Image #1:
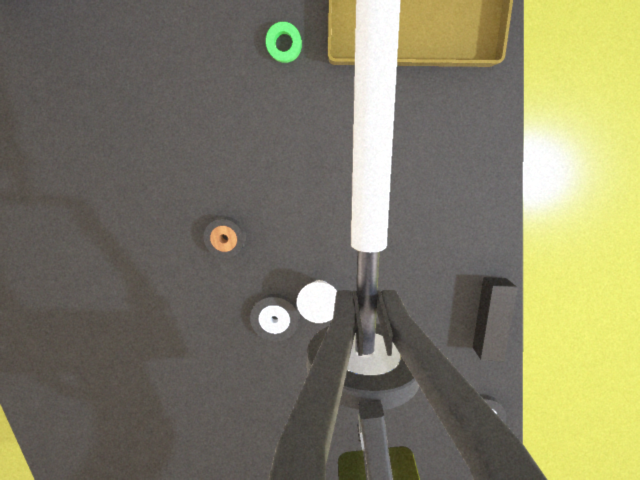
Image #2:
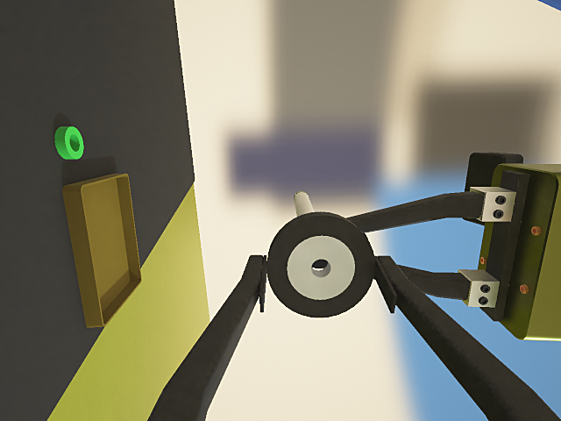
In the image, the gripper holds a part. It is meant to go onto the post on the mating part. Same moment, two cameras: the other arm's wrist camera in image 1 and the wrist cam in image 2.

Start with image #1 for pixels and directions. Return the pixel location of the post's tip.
x=364, y=348
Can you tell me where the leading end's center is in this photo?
x=364, y=350
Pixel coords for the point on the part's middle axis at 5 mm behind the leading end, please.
x=363, y=359
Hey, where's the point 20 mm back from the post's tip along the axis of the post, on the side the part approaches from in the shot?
x=363, y=382
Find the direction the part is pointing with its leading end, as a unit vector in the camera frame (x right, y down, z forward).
[0.04, -0.94, -0.33]
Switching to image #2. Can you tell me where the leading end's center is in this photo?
x=318, y=261
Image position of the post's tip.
x=318, y=260
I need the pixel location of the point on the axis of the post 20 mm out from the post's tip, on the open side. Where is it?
x=323, y=277
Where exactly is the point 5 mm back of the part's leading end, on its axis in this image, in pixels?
x=319, y=265
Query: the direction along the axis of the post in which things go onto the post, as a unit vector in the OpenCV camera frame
[0.00, -0.25, 0.97]
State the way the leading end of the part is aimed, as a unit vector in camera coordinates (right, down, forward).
[-0.01, -0.20, 0.98]
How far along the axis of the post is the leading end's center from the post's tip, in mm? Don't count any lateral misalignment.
1.4 mm
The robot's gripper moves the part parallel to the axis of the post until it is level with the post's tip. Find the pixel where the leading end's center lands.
x=318, y=260
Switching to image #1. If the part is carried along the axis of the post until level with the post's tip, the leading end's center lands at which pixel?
x=364, y=348
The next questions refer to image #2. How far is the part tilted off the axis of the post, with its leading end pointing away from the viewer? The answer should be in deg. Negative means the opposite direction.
2.4
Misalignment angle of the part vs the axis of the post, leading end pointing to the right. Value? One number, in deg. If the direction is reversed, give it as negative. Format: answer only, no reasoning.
-1.3
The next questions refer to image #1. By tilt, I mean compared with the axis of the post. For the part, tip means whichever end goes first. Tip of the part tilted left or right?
Right
